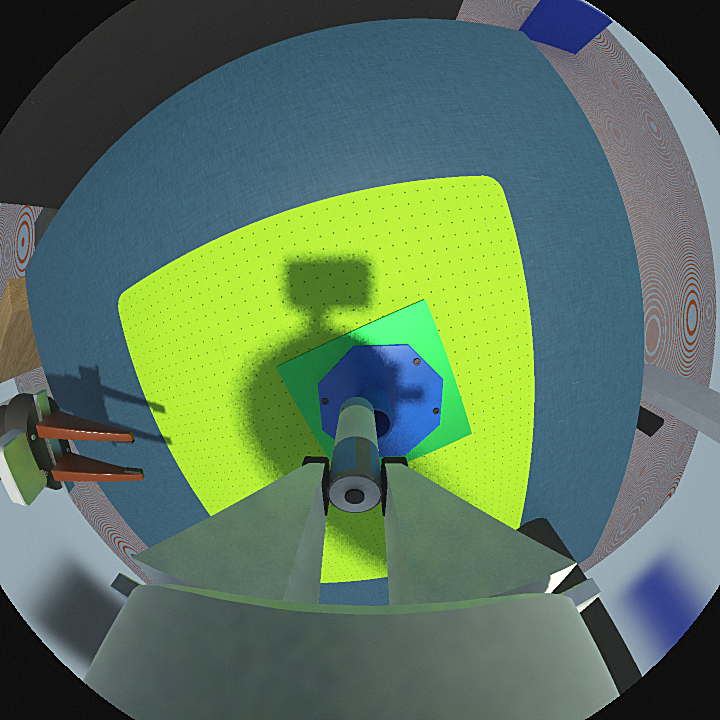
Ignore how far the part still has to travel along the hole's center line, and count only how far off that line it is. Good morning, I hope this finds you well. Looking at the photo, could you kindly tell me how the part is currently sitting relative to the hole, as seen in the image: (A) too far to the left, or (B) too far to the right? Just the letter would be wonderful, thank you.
A

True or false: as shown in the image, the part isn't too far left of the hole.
False

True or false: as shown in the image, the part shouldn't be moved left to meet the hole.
True

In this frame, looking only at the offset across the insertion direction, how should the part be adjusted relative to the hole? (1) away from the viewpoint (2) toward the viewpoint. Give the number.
1

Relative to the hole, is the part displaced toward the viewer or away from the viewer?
Toward the viewer

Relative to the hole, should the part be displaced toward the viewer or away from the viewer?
Away from the viewer
